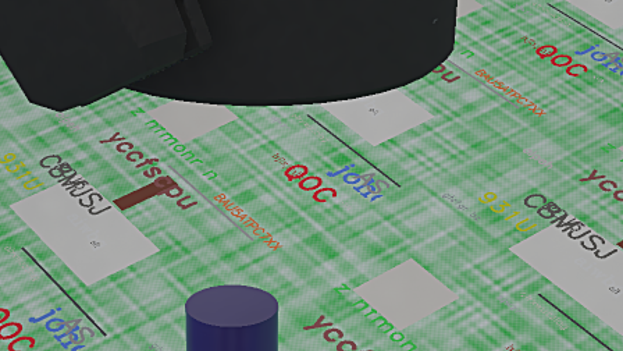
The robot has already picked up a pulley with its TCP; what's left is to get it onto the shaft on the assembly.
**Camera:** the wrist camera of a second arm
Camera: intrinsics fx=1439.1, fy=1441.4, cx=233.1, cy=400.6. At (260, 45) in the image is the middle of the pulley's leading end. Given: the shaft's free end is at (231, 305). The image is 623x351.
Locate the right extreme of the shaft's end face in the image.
(278, 305)
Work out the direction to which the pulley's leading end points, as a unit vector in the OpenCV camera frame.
[0.00, 0.86, 0.51]
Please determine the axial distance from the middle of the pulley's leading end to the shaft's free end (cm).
2.45 cm
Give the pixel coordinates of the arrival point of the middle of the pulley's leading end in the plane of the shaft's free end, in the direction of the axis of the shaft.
(259, 306)
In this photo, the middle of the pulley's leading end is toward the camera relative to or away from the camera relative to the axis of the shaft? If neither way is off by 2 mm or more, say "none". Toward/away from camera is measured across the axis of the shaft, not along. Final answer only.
none
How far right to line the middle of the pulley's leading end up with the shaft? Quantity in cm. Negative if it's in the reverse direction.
-0.26
